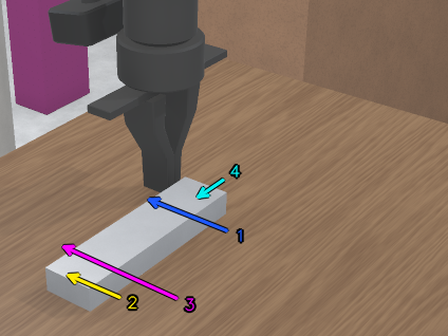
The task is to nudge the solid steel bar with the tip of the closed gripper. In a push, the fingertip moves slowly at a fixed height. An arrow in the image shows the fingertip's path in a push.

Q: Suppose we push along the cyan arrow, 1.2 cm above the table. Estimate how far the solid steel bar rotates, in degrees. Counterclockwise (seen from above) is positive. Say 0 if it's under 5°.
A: 0
